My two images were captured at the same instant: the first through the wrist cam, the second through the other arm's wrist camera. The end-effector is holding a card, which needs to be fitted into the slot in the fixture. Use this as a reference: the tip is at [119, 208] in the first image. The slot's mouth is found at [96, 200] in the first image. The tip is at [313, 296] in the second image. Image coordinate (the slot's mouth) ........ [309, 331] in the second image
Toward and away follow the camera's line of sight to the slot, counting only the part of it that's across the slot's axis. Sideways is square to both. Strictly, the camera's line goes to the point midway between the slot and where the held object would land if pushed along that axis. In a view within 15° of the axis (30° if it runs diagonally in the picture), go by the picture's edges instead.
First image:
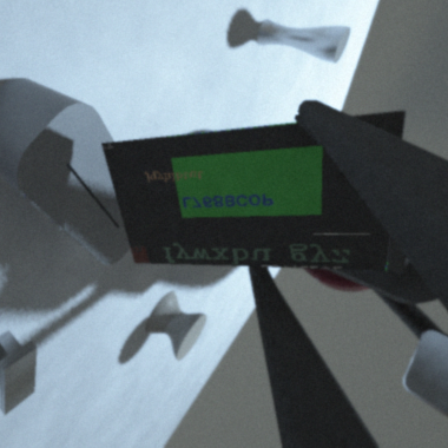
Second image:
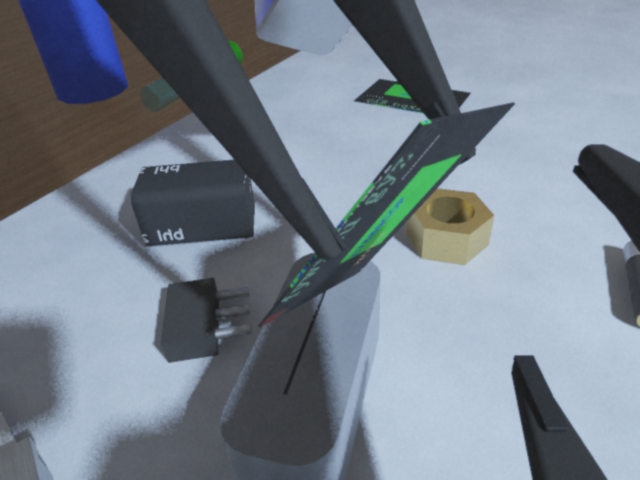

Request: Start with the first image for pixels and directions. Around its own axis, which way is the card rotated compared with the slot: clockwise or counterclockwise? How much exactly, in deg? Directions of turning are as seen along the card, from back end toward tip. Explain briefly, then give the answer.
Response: Across its tip, its midline runs from [102, 147] to [133, 259]
Matched to the slot, that would run from [91, 171] to [139, 234]
So it's rolled about 29° clockwise
So: 29 degrees clockwise

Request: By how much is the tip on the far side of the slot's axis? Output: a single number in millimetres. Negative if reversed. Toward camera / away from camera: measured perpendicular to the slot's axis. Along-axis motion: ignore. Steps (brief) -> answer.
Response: The first image: tip at [119, 208], slot at [96, 200]
The second image: tip at [313, 296], slot at [309, 331]
Let g be the gap along the axis, d the offset away from the first image's camera, and s the offset downward in the first image
s ≈ -2.3 mm
In the first image it looks 8.8 mm out along the axis: 0.81 g + 0.59 d + 0.01 s = 8.8
In the second image it looks 11.8 mm out along the axis: 0.66 g - 0.74 d + 0.13 s = 11.8
Solving: g = 13.8 mm, d = -4.0 mm
So: -4.0

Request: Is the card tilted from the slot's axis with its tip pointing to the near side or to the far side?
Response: Near side
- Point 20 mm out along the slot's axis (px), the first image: [132, 223]
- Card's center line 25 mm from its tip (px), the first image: [184, 206]
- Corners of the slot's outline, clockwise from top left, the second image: [326, 282], [329, 282], [287, 392], [283, 391]
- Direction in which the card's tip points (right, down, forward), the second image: [-0.48, 0.61, 0.63]
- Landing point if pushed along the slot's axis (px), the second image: [316, 323]
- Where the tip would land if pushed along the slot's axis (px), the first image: [95, 192]

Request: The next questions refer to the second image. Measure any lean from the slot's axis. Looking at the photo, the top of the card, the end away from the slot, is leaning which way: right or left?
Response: right

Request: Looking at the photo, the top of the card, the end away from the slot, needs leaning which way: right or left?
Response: left
